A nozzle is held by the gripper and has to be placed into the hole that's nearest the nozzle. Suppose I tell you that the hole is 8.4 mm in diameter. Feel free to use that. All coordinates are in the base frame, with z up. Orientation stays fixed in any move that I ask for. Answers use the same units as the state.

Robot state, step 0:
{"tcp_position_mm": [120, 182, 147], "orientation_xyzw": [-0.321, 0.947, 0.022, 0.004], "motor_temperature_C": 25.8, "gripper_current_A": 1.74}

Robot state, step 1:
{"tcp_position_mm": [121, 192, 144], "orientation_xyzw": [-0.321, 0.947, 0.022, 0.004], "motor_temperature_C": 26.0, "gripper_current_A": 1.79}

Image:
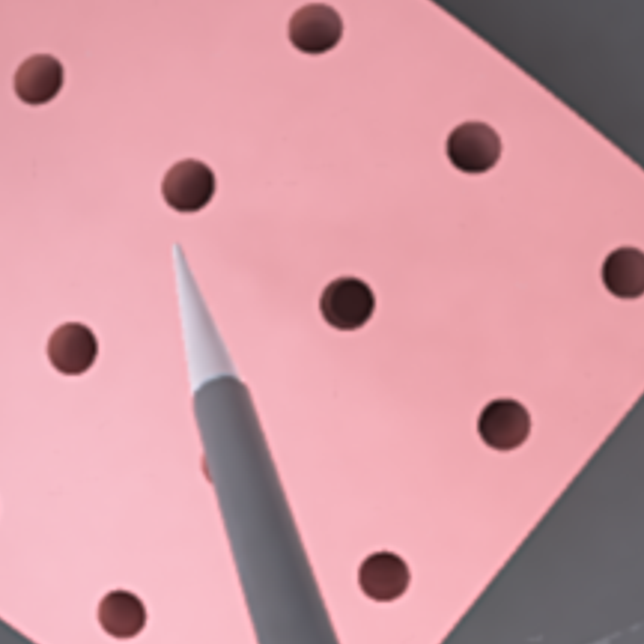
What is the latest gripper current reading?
1.79 A
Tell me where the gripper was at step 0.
[120, 182, 147]
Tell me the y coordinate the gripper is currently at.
192 mm
